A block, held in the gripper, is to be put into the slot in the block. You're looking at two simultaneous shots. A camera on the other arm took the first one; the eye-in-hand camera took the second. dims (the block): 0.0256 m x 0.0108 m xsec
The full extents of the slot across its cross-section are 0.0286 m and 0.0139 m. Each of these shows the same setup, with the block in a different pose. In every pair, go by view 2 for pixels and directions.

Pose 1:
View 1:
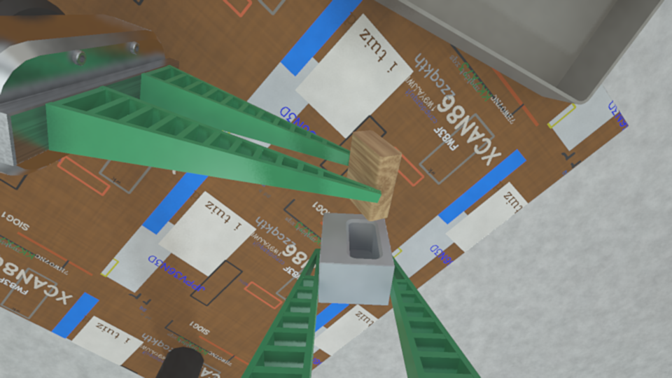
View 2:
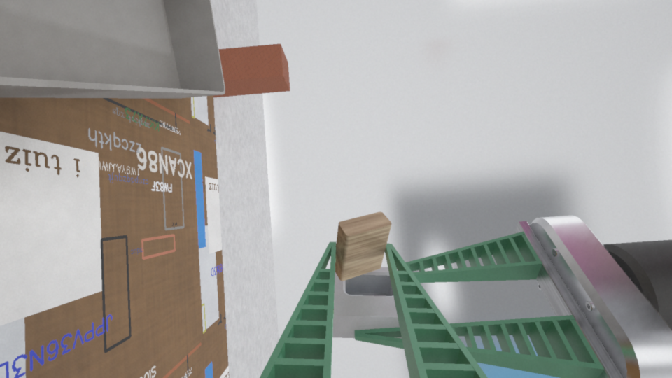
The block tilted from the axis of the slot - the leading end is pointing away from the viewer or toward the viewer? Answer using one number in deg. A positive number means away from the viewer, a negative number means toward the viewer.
-4

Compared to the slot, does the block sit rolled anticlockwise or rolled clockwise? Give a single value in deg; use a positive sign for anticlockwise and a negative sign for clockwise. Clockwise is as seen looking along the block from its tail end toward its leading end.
26

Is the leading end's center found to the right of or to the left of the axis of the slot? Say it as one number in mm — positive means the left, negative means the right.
8.1

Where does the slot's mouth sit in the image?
(370, 283)

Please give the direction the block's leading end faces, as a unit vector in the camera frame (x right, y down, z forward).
[-0.09, 0.81, 0.58]

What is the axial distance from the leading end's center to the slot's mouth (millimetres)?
14.1 mm

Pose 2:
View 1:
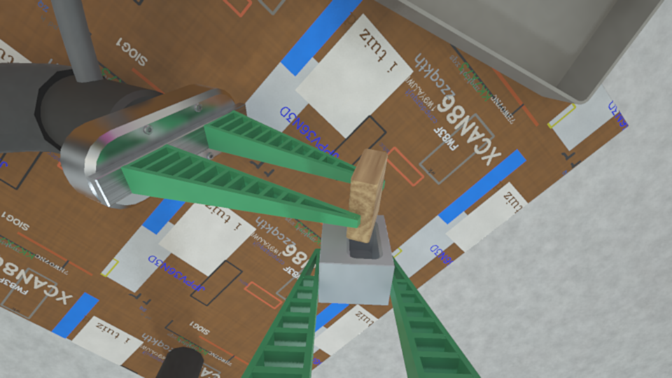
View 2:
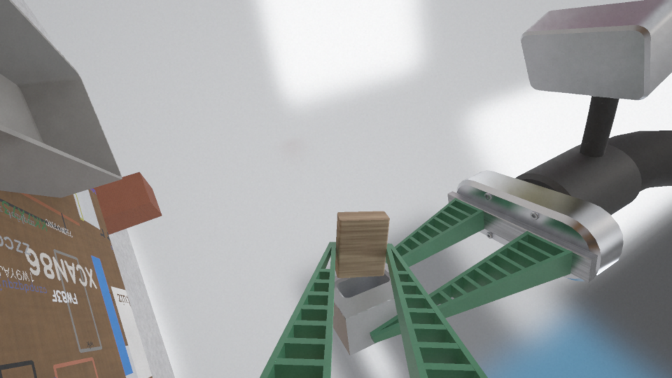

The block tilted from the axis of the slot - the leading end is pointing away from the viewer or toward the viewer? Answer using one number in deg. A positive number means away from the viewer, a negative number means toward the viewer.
-4

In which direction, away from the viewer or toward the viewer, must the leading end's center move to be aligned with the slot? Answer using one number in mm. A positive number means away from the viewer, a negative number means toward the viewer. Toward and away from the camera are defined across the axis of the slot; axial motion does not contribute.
1.4

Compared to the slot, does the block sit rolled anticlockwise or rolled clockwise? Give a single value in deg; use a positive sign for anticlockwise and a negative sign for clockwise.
-16

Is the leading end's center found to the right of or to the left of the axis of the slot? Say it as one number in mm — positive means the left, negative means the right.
1.6

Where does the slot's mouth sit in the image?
(363, 280)

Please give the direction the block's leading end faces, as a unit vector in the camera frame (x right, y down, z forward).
[-0.04, 0.94, 0.33]

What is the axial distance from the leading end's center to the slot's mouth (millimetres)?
7.6 mm

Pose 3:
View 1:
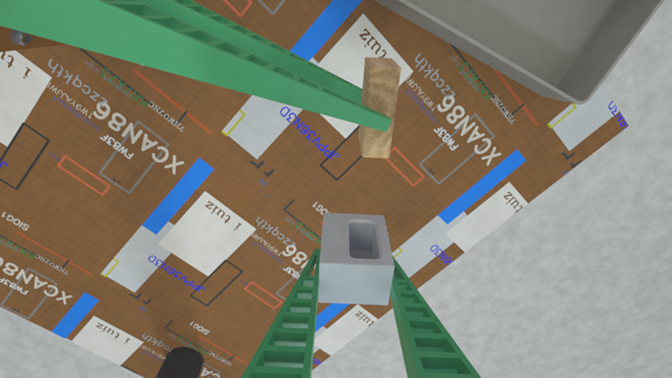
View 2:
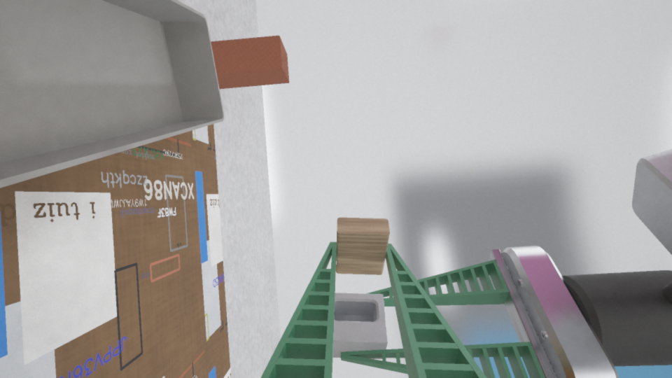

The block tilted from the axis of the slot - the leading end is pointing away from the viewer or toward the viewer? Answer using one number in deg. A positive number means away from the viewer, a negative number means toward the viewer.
0

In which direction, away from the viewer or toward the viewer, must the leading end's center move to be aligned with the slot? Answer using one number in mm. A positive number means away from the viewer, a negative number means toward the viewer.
0.0

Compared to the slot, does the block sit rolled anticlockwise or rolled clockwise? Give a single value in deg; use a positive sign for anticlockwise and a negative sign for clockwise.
0

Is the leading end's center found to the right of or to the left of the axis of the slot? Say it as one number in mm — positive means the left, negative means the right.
0.0

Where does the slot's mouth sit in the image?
(354, 310)

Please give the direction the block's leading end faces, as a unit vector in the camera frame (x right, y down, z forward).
[-0.01, 0.76, 0.65]

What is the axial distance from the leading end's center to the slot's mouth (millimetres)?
47.6 mm

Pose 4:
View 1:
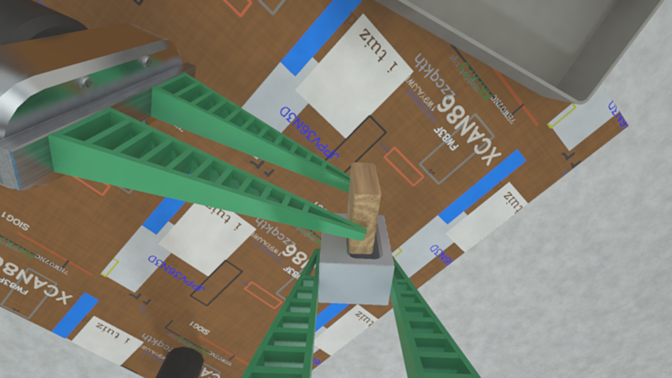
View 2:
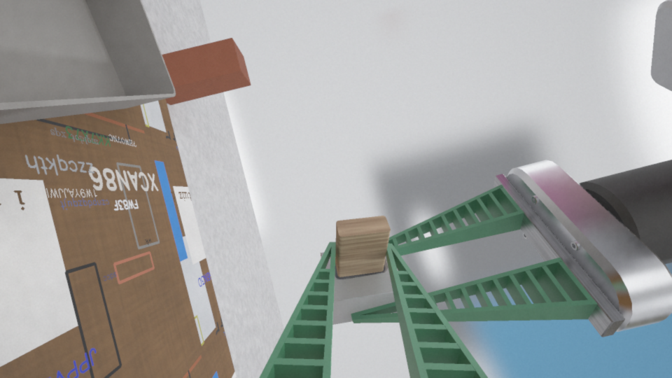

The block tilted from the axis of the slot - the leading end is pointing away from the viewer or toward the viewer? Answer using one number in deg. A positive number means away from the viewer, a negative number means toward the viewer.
-1

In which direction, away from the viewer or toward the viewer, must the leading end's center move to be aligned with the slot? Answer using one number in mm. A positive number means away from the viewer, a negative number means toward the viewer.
2.3

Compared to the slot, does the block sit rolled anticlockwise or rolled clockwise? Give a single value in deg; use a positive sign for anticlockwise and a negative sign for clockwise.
2

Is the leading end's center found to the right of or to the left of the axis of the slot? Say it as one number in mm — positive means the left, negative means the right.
-0.1

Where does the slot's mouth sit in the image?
(358, 264)

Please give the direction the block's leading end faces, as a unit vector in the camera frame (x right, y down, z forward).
[-0.01, 0.76, 0.65]

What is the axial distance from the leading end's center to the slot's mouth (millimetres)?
1.4 mm

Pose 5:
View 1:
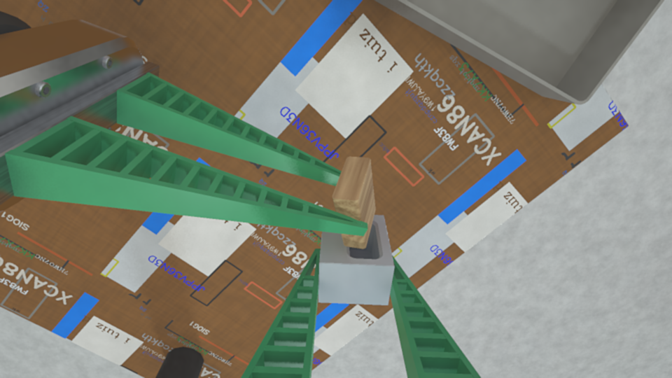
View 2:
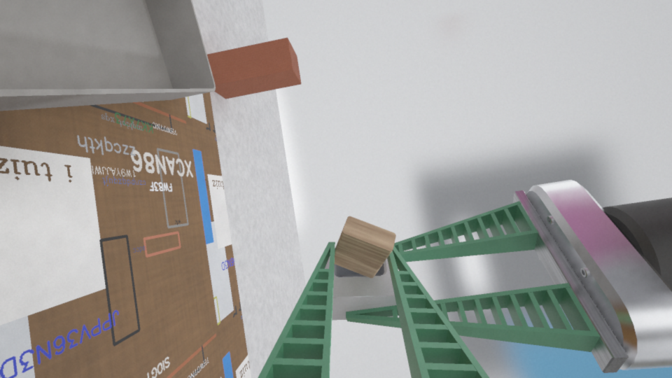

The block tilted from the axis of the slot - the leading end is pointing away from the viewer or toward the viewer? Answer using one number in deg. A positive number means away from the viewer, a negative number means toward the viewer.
12

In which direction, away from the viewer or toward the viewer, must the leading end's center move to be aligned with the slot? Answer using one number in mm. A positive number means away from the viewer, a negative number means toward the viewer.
1.7

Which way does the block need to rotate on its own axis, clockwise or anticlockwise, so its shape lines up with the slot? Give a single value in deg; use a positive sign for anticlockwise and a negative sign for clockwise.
16

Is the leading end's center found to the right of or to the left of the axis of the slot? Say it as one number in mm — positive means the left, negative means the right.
2.6

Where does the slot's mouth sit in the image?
(358, 264)

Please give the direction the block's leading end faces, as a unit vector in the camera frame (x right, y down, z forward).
[-0.19, 0.61, 0.77]

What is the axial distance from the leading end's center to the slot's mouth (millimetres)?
5.1 mm
